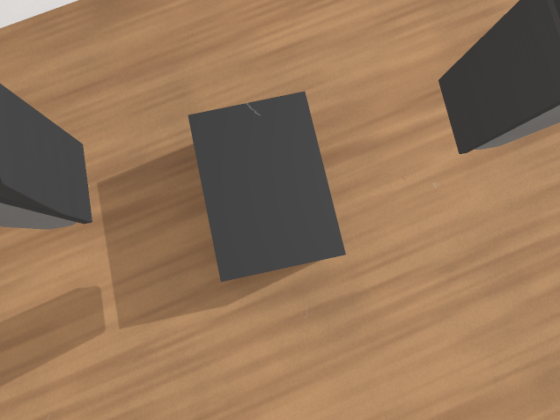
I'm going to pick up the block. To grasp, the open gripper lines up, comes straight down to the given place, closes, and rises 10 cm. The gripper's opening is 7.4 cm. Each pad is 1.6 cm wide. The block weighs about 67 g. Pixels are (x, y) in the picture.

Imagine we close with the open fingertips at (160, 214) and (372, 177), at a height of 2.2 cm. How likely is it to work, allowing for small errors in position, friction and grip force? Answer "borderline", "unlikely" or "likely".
likely
